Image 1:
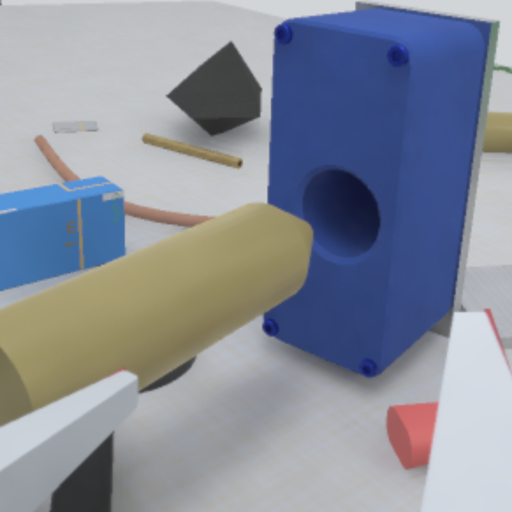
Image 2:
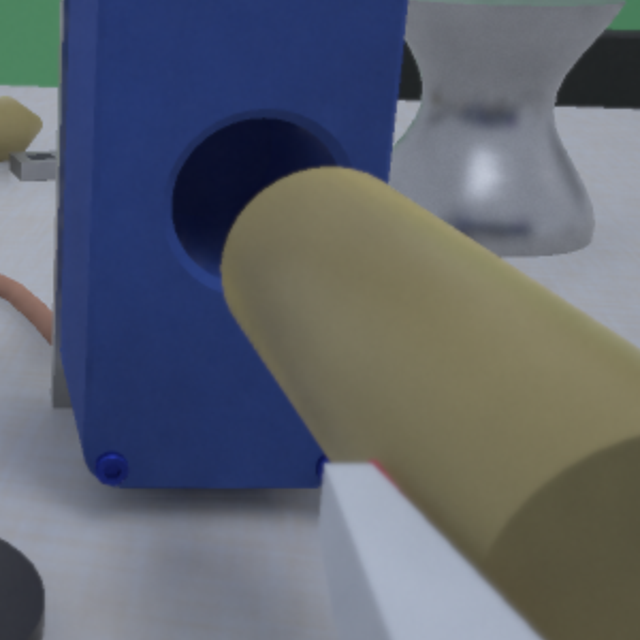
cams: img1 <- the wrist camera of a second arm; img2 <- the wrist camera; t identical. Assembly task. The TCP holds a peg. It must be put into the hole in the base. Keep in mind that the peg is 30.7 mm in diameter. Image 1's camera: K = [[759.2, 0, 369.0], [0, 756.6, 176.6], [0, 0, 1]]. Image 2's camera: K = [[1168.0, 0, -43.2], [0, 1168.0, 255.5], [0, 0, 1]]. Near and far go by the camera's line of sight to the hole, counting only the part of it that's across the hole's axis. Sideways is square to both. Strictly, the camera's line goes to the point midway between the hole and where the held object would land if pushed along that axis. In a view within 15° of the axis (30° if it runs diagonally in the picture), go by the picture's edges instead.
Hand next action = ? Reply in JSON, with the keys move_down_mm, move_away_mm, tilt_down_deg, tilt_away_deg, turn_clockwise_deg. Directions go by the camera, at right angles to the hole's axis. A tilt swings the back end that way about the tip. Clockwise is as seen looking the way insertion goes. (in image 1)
{"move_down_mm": 0.2, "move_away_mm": 0.1, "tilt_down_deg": 0, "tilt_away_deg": 0, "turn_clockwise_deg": 0}
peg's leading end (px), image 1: x=302, y=232
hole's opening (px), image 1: x=336, y=215
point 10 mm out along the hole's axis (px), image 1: x=320, y=224
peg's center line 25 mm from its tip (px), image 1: x=252, y=258
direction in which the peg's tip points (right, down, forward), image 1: [0.52, -0.25, 0.82]
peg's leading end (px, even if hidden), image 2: x=289, y=233
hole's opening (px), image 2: x=259, y=205
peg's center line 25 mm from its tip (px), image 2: x=335, y=279
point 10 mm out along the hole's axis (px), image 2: x=273, y=219
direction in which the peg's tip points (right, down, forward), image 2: [0.00, -0.29, 0.96]
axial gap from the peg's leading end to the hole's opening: 19.7 mm
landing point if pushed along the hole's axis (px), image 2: x=259, y=204
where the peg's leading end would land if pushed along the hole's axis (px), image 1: x=336, y=215
